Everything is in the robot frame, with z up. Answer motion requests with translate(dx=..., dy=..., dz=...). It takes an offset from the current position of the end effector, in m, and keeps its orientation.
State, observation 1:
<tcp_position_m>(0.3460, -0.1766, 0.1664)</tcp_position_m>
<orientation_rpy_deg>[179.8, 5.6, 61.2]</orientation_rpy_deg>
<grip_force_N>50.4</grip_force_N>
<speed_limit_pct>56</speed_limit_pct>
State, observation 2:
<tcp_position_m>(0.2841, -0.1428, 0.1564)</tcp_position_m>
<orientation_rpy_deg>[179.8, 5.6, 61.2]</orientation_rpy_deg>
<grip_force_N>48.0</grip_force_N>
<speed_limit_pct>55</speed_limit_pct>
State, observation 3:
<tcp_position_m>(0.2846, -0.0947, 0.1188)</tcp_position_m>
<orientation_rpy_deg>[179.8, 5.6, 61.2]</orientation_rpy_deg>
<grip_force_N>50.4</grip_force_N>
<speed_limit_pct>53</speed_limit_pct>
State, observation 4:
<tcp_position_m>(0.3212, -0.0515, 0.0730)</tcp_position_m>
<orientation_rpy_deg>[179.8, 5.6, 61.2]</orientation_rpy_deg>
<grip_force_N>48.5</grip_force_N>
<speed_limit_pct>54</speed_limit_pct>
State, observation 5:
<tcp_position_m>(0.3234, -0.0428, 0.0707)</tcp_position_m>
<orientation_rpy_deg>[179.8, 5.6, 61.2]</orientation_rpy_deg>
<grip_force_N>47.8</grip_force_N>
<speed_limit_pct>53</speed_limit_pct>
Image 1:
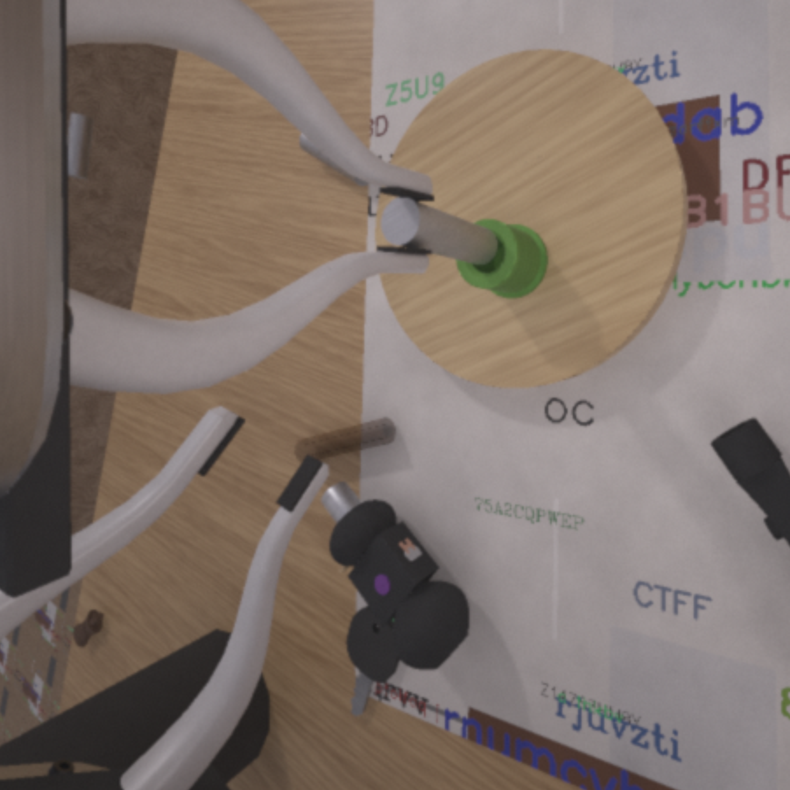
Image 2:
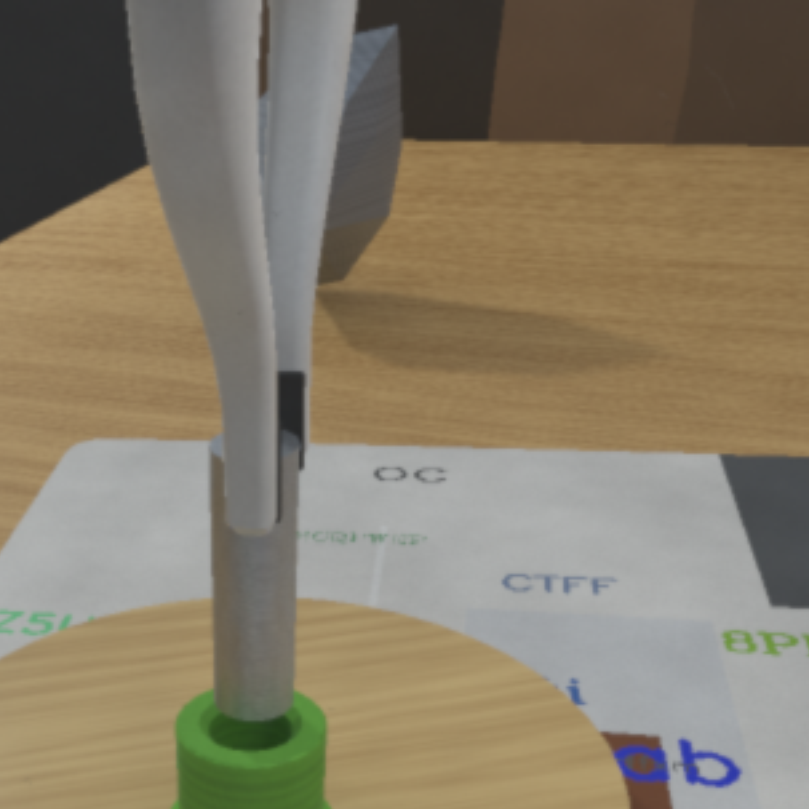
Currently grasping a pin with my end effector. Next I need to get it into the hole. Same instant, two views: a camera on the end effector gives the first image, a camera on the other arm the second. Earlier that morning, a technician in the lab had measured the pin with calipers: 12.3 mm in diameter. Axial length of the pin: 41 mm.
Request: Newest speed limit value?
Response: 53%

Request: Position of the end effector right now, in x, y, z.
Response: (0.3234, -0.0428, 0.0707)
